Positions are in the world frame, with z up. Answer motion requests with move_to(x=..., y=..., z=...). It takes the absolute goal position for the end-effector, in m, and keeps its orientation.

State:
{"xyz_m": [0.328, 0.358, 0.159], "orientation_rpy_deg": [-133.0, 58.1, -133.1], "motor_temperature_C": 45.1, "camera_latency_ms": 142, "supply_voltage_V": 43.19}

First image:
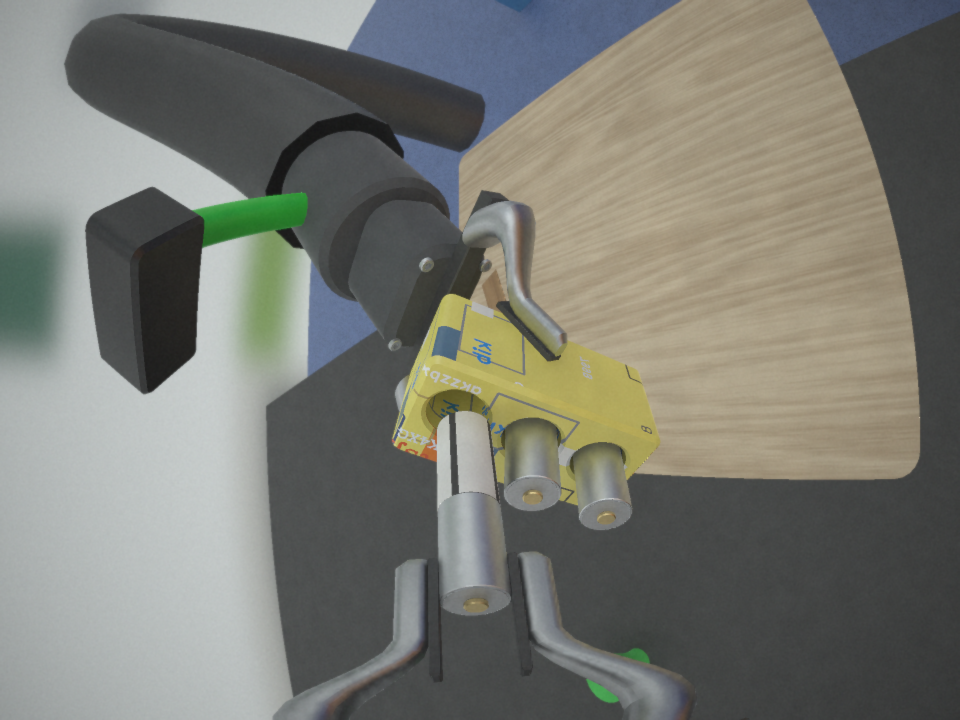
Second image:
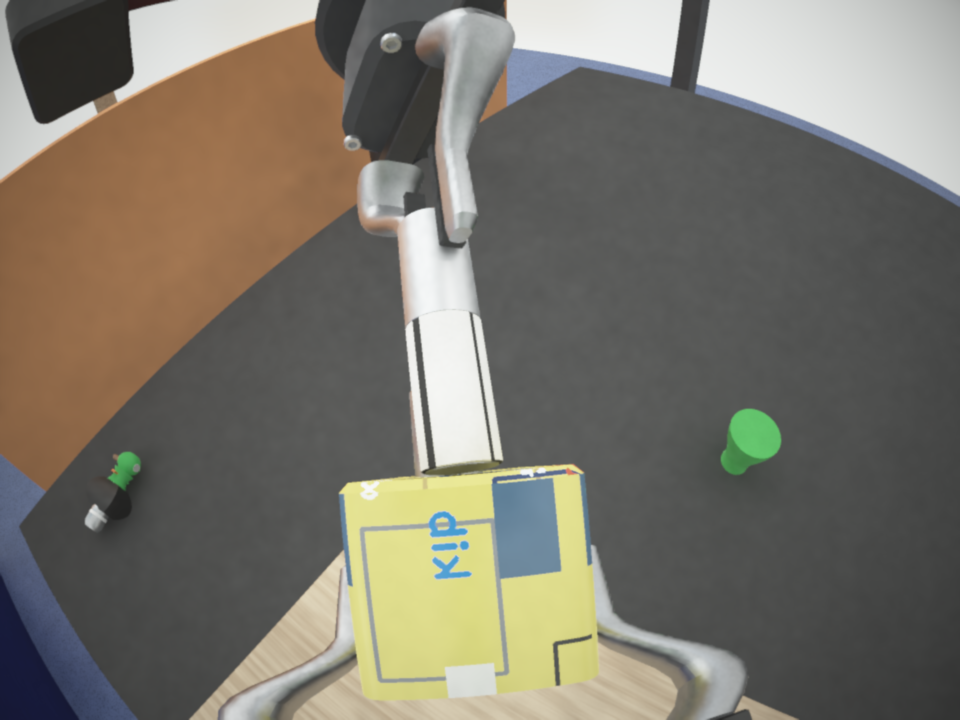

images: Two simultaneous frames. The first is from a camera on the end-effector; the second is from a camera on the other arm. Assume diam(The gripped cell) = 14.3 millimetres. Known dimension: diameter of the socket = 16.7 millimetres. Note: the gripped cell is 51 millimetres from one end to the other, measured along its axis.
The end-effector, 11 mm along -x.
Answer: move_to(x=0.317, y=0.358, z=0.159)
